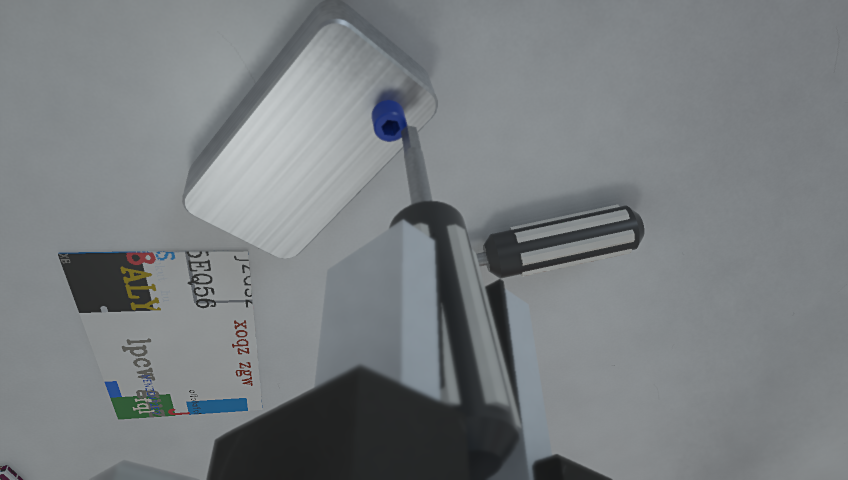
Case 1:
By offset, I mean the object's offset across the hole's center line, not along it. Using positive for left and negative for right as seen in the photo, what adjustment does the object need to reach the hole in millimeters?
+4.1 mm
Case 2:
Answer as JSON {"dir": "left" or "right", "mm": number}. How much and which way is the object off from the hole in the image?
{"dir": "right", "mm": 4.1}
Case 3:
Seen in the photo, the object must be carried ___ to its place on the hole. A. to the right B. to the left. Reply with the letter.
B
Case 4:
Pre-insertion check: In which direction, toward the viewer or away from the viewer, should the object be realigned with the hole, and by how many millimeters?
Toward the viewer, 1.5 mm
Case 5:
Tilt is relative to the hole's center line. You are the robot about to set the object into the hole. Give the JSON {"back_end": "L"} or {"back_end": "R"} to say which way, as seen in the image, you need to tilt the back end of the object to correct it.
{"back_end": "R"}
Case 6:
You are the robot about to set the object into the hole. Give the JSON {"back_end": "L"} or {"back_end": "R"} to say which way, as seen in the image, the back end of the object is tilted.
{"back_end": "L"}
